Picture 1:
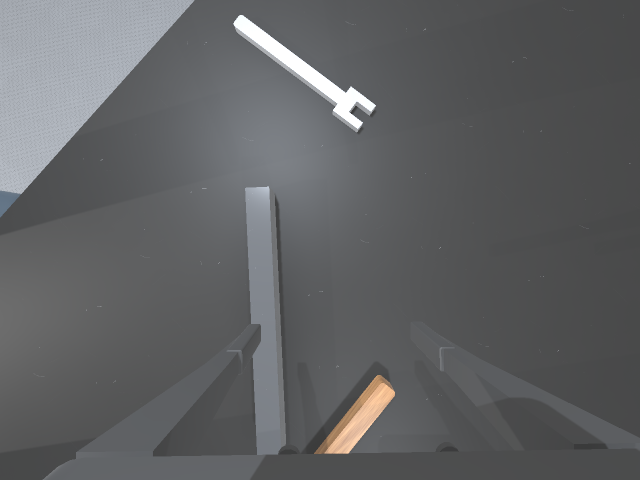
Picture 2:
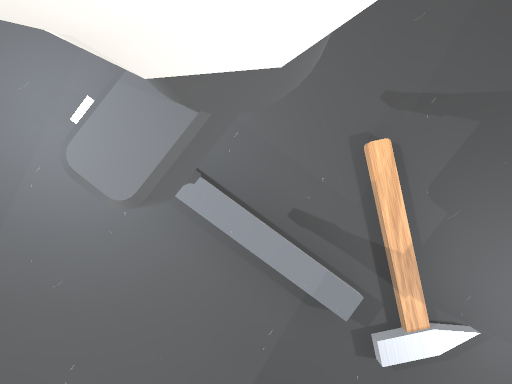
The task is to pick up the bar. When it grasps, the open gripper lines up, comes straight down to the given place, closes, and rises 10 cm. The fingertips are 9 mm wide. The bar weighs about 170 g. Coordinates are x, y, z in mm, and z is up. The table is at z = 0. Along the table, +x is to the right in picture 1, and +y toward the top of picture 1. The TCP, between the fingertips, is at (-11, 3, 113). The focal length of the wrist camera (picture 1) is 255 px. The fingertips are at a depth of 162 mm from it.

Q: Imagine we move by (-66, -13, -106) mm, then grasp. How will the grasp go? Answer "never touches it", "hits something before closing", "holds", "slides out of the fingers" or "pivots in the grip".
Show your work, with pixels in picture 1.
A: Open fingertips: (221, 310) and (311, 308)
Their height above the table: 7 mm
Way in: clear.
The fingers overlap it by 24 mm from their tips.
Width at the pads: 22 mm
Once gripped, the pads press on it head-on.
Weight: about 170 g
Center of mass: (266, 321), 10 mm horizontally from the middle of where it's gripped
The pads can hold that.
Answer: holds

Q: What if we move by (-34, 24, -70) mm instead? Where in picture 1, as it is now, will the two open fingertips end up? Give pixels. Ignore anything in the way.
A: (241, 278) and (345, 277)
